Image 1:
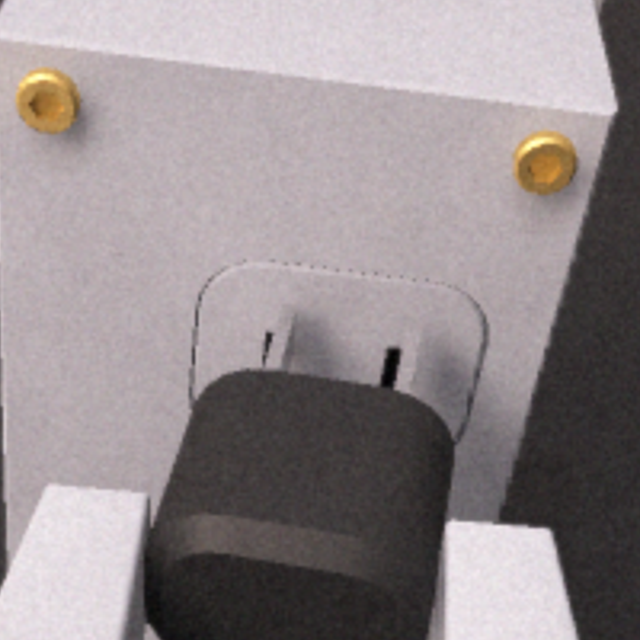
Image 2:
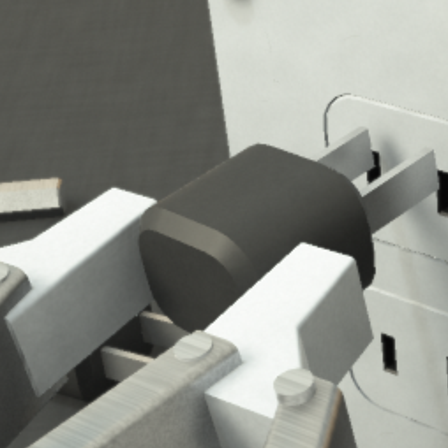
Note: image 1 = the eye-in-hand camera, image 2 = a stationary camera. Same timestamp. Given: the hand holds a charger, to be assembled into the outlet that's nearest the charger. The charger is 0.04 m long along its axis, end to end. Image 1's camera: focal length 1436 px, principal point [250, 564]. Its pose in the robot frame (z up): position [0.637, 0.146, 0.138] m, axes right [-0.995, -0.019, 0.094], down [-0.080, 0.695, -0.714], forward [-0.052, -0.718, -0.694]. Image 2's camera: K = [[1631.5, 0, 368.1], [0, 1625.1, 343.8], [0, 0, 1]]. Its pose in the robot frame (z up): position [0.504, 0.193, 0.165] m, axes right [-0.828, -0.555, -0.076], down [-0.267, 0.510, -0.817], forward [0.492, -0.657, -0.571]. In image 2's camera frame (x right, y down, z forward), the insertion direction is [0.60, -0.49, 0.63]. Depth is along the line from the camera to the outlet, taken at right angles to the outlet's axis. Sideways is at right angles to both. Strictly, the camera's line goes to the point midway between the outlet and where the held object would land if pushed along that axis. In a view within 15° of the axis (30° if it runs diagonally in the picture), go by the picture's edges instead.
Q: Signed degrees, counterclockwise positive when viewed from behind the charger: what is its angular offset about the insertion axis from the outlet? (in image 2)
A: +3

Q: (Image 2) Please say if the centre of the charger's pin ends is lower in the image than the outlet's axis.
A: no

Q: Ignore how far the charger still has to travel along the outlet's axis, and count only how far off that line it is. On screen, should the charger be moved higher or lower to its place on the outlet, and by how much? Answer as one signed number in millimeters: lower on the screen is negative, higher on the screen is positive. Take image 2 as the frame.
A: -4 mm

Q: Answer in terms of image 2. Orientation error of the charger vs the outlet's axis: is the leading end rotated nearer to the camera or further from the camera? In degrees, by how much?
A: nearer, 7°

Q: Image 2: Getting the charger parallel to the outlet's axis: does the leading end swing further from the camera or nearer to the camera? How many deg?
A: further, 7°

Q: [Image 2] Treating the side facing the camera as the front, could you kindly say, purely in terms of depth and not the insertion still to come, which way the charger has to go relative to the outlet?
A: Toward the back

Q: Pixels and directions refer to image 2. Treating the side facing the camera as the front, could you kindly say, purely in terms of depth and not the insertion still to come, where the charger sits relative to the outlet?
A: In front of it
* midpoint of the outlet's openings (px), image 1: [334, 369]
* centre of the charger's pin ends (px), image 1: [350, 337]
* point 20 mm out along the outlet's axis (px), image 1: [327, 493]
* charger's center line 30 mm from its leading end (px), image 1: [299, 544]
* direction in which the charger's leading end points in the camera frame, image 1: [0.19, -0.71, 0.67]
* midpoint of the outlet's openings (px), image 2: [408, 183]
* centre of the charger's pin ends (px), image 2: [401, 155]
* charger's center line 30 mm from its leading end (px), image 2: [248, 256]
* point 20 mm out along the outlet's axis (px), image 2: [323, 245]
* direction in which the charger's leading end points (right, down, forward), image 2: [0.68, -0.51, 0.53]
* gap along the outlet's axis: 2 mm
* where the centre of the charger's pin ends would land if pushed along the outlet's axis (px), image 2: [410, 148]
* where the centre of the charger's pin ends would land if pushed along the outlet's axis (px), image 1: [350, 324]

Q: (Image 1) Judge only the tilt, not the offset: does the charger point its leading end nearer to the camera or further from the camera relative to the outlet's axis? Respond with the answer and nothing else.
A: nearer

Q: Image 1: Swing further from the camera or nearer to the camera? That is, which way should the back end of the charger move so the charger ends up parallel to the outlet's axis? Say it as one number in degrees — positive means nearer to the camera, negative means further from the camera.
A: 3

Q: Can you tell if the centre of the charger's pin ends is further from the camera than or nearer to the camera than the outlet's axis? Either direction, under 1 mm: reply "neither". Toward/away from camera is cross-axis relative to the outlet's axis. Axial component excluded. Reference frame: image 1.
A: nearer

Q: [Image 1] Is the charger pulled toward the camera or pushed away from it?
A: pulled
